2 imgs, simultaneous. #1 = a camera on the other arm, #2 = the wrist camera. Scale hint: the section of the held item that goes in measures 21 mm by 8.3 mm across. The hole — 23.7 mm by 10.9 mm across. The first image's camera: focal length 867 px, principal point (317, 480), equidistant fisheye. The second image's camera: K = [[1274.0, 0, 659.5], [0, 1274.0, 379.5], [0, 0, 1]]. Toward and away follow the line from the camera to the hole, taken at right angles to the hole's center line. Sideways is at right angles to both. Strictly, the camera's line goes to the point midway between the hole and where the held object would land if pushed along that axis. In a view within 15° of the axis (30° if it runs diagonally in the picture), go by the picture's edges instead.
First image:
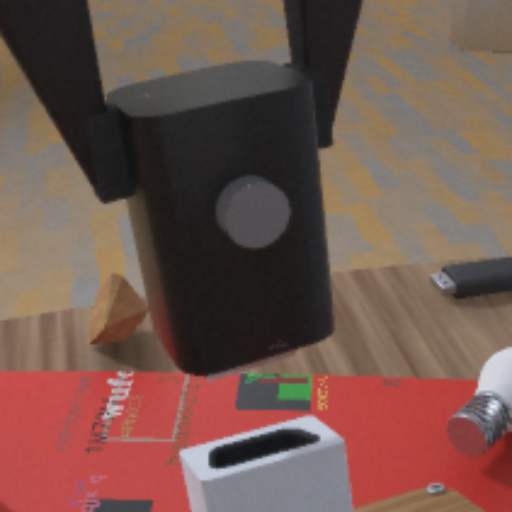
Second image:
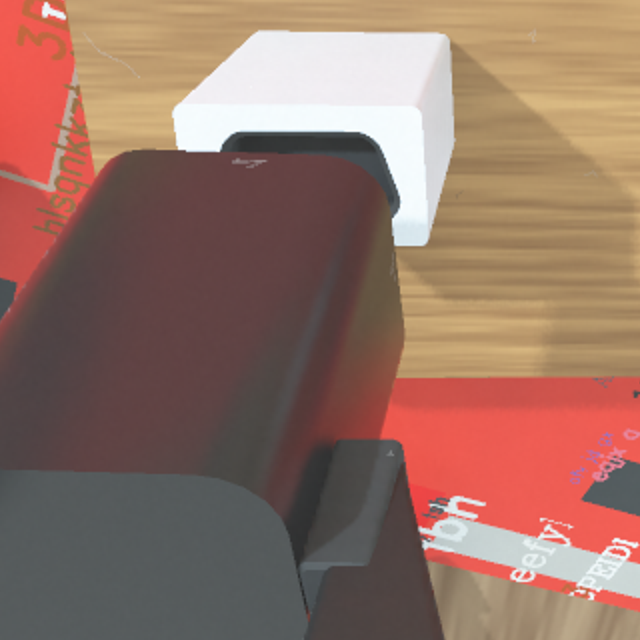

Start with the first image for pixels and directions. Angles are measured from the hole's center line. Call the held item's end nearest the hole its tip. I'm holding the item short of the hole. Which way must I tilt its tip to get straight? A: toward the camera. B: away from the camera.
A

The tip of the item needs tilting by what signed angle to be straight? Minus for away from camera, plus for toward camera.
+14°
